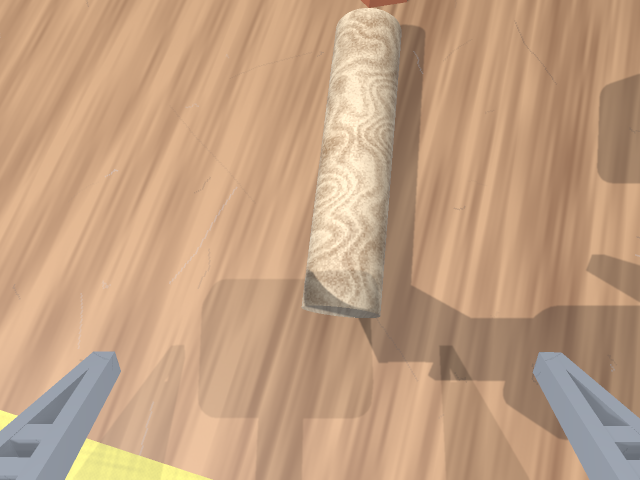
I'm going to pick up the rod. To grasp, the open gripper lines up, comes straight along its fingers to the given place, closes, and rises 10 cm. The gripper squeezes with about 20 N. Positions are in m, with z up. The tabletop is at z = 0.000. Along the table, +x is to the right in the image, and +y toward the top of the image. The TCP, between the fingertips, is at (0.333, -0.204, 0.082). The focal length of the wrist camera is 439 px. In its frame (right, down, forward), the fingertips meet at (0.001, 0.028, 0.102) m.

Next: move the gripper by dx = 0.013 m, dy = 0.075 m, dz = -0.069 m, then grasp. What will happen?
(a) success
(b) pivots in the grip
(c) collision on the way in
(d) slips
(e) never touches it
a
